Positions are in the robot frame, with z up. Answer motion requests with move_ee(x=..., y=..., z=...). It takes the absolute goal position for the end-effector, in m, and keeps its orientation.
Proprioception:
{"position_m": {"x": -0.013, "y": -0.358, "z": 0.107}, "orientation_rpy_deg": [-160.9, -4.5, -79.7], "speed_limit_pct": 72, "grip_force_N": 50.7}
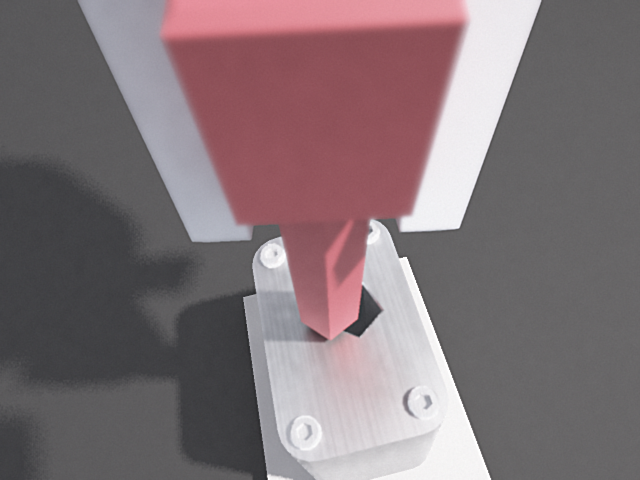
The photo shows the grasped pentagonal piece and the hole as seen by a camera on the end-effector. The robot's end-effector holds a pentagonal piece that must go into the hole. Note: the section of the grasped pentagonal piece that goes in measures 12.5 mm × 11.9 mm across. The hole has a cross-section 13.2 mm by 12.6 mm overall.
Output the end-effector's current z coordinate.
0.107 m

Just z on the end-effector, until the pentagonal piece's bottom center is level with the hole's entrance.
move_ee(x=-0.013, y=-0.358, z=0.105)
